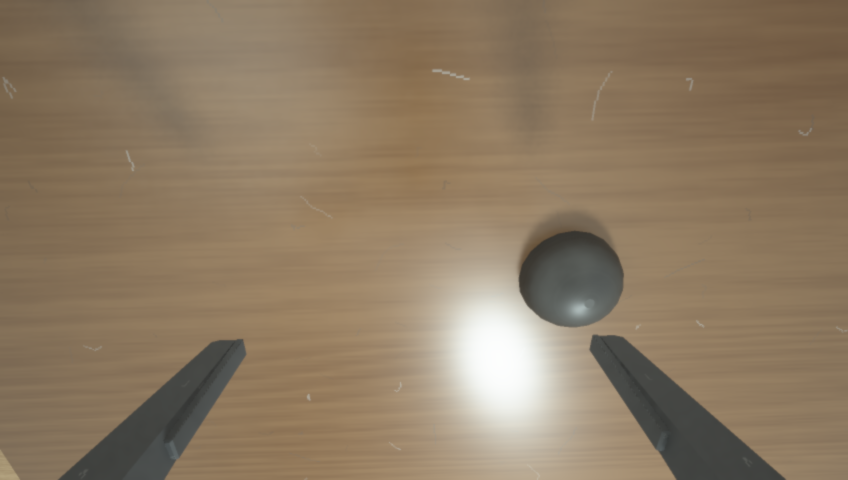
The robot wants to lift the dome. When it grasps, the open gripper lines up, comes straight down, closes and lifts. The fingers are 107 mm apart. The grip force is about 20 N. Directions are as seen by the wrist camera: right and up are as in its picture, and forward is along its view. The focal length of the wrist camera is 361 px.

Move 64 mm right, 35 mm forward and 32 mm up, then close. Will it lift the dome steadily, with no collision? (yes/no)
no

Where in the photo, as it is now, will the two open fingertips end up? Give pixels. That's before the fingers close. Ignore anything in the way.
(445, 241) and (705, 239)

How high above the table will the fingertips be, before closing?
8 mm

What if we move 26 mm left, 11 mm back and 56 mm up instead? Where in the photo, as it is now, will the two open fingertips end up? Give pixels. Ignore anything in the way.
(132, 157) and (514, 155)

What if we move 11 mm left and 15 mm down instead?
(211, 394) and (556, 389)

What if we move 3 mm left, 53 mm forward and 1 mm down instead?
(295, 313) and (529, 310)

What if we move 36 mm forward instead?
(288, 320) and (550, 317)

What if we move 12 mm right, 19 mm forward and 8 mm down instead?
(306, 353) and (599, 349)

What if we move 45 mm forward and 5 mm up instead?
(296, 303) and (542, 300)
